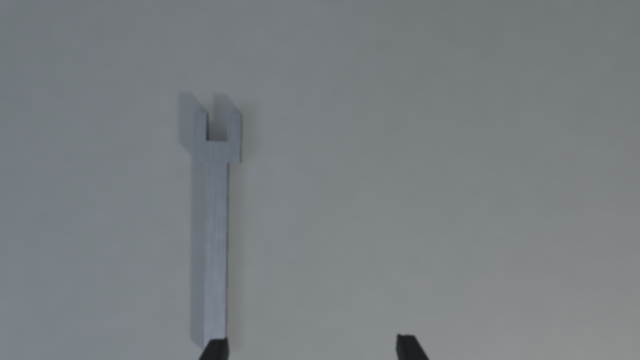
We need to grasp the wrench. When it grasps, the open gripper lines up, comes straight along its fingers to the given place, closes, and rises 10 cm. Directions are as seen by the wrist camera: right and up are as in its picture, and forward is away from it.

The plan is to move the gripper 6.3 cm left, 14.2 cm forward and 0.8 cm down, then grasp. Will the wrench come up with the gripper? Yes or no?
Yes

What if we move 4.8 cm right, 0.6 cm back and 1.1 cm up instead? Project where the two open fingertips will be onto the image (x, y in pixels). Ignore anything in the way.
[385, 316] and [558, 312]

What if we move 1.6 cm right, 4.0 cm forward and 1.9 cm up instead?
[290, 259] and [419, 257]

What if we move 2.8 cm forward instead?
[244, 317] and [383, 314]

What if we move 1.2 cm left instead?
[191, 344] and [358, 341]
